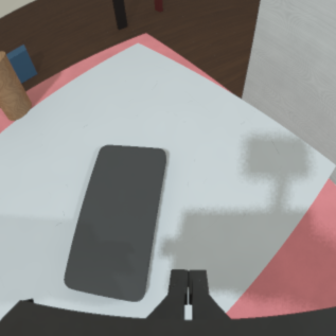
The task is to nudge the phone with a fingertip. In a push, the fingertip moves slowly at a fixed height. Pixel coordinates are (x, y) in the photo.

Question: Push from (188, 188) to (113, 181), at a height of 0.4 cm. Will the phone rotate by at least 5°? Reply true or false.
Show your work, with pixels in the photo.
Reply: In the photo, it goes mostly left.
The center of mass is at (117, 214).
The push's line passes above the center of mass.
Pushing left, above the center of mass, turns it counterclockwise.
Answer: true
